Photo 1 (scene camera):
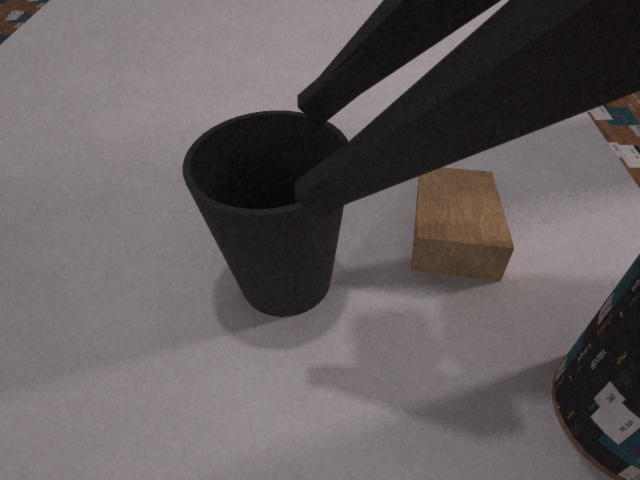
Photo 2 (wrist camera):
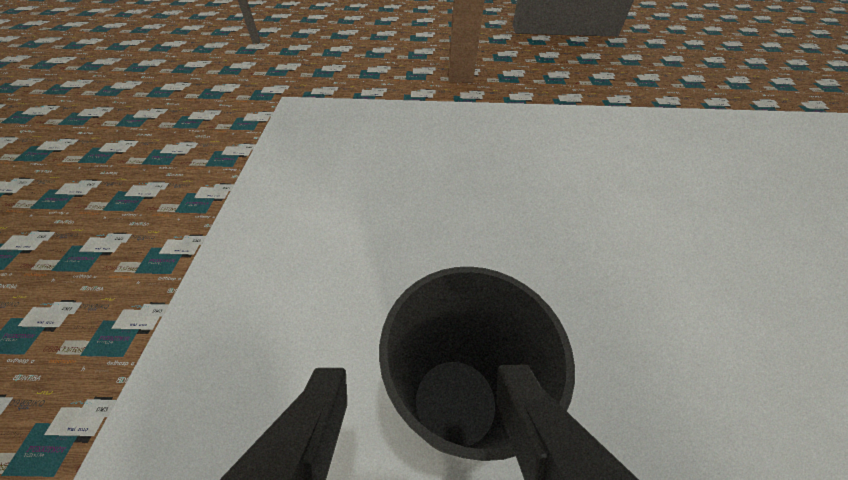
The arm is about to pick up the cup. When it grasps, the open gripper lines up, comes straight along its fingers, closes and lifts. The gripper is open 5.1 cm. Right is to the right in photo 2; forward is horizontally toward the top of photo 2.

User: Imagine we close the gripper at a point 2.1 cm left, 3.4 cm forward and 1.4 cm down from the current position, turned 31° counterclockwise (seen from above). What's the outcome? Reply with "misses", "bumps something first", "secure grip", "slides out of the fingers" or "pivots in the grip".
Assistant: slides out of the fingers
